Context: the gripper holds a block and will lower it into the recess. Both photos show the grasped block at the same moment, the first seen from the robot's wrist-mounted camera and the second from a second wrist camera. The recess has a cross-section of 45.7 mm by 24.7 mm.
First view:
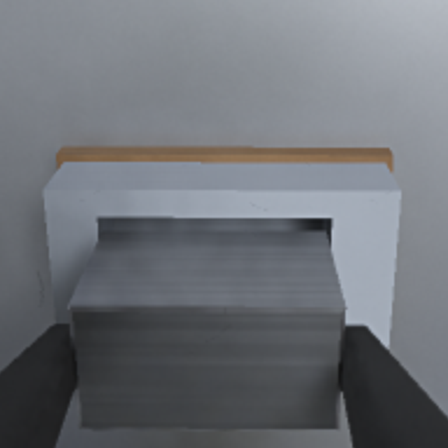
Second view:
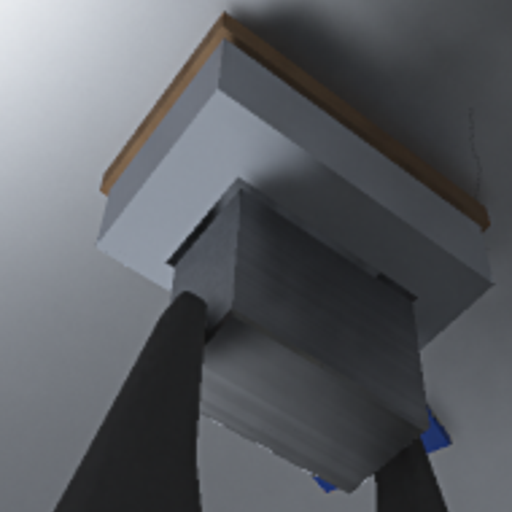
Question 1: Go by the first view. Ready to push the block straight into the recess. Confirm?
Yes. It's lined up and straight, so push it straight in.
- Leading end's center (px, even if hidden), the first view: [215, 283]
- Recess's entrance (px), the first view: [215, 277]
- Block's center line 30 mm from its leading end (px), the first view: [209, 350]
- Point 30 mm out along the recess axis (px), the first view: [209, 342]
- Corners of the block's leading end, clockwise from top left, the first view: [107, 232], [322, 233], [318, 331], [113, 330]
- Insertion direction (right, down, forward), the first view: [0.00, -0.43, 0.90]
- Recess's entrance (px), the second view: [293, 280]
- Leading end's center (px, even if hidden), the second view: [295, 282]
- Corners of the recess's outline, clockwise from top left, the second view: [237, 176], [418, 297], [341, 369], [165, 262]
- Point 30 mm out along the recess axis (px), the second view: [293, 378]
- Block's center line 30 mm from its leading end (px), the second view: [295, 380]
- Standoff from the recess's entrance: 1 mm
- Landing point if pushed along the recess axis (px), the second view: [295, 278]
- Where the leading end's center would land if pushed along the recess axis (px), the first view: [215, 280]
